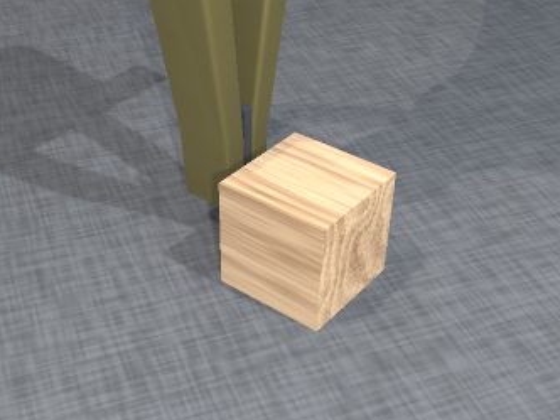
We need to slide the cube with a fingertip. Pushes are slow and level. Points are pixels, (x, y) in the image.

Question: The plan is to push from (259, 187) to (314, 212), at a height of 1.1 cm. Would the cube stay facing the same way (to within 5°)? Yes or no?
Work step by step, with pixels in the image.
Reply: In the image, it goes mostly right.
The center of mass is at (305, 228). Projected to the push's height, it's at (304, 250).
The push's line passes above the center of mass.
Pushing right, above the center of mass, turns it clockwise.
Answer: No
